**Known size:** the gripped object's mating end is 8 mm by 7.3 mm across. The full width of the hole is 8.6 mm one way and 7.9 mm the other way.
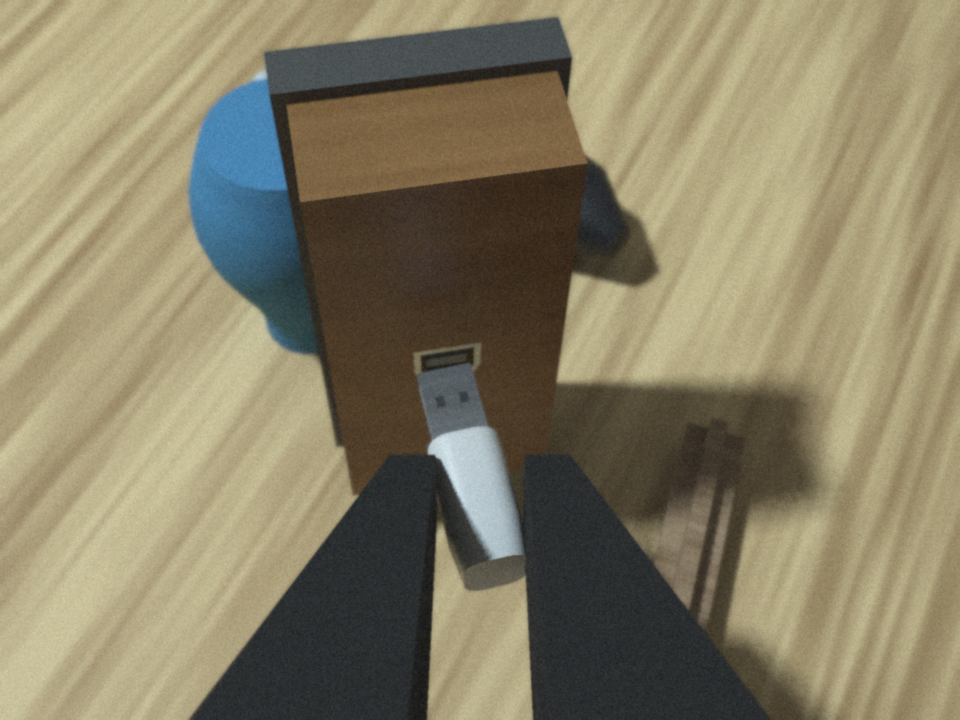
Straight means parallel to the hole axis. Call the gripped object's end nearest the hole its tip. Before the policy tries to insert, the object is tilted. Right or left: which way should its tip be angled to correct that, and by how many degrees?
Right, 3 degrees
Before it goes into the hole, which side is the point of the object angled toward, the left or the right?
It's angled toward the left.
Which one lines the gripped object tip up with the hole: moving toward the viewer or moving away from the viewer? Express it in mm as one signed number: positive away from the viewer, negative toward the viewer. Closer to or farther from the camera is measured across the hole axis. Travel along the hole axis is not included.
8
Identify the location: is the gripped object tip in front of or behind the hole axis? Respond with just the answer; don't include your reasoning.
In front
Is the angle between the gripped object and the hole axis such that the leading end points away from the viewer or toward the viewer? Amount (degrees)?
0°
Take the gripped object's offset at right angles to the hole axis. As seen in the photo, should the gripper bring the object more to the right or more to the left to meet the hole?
It should bring it more to the right.
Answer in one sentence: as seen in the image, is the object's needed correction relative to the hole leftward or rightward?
Its needed correction is rightward.
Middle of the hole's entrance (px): (447, 364)
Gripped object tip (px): (444, 380)
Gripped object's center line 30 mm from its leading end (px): (492, 561)
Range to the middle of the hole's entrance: 18.1 cm
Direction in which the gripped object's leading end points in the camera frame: [-0.24, -0.82, 0.52]
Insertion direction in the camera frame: [-0.19, -0.83, 0.53]
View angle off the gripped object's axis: 59°
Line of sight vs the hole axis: 58°
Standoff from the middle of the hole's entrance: 7 mm
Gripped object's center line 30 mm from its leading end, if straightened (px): (482, 563)
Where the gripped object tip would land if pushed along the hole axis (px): (435, 339)
